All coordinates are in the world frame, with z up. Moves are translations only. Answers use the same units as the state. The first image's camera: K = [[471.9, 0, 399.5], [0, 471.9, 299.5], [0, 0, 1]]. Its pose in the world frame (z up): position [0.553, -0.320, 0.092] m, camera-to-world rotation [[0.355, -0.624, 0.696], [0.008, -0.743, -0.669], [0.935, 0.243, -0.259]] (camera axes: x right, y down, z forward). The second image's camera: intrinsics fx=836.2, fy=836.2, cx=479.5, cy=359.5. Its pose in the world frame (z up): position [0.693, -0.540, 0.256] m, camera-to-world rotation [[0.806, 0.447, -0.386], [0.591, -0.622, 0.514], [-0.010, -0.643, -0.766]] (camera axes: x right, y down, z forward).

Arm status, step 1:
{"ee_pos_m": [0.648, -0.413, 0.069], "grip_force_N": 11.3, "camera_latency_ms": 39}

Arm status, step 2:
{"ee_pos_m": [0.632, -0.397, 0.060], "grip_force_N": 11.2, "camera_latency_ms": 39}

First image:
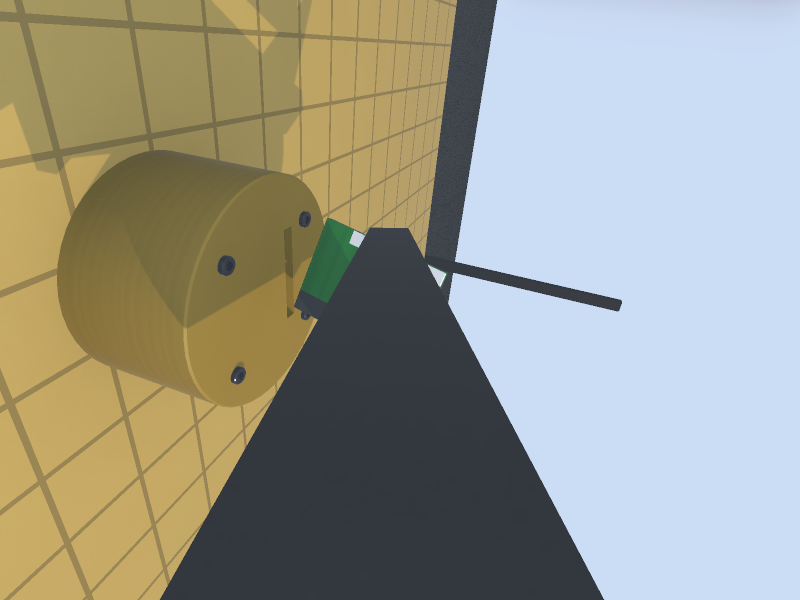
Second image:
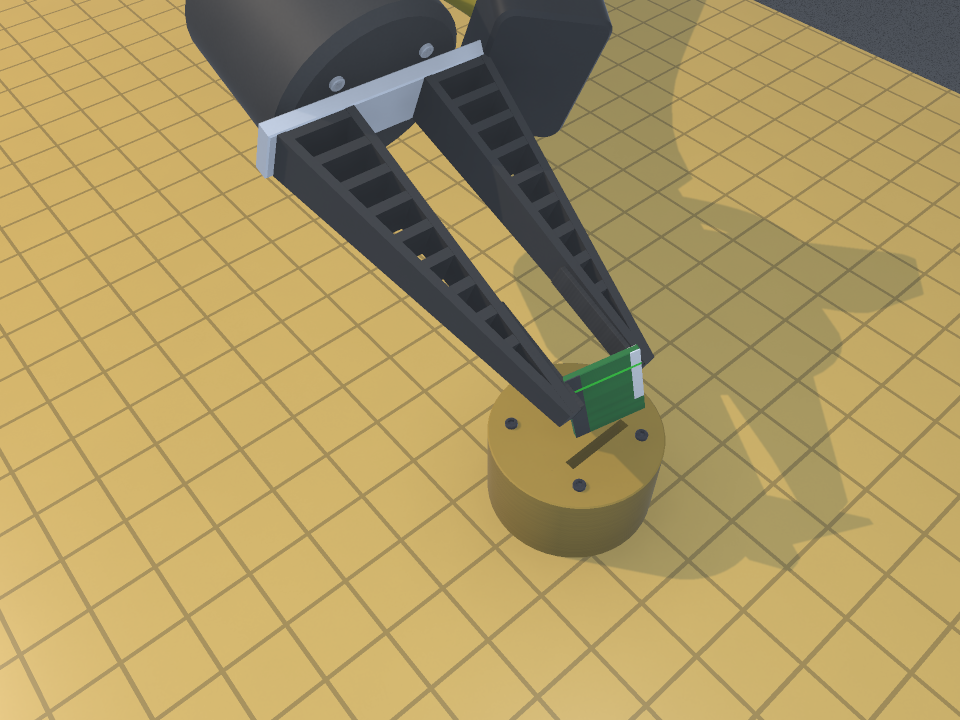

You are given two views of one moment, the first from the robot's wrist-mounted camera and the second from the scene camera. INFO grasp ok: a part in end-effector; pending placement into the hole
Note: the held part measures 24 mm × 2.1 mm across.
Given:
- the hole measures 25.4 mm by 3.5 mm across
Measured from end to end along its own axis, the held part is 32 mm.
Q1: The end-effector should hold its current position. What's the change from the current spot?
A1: [0.000, 0.000, 0.000]
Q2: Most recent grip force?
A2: 11.2 N
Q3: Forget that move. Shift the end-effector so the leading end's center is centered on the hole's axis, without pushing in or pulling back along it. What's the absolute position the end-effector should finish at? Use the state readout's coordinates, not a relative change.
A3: [0.632, -0.402, 0.060]
